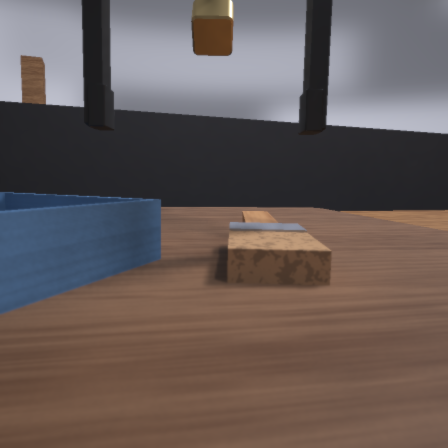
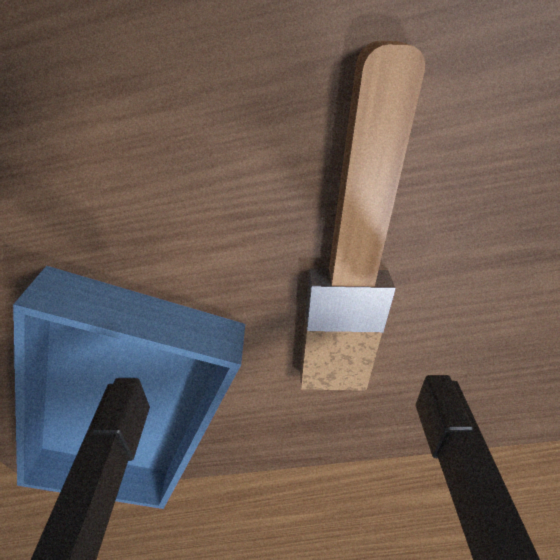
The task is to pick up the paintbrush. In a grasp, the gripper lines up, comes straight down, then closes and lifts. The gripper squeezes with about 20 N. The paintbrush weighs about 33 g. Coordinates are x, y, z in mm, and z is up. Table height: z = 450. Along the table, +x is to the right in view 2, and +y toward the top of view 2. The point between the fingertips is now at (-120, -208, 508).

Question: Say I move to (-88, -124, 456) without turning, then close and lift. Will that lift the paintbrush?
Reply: Yes.

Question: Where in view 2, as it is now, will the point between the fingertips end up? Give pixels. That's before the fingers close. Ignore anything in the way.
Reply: (384, 86)

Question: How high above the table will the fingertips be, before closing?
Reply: 6 mm
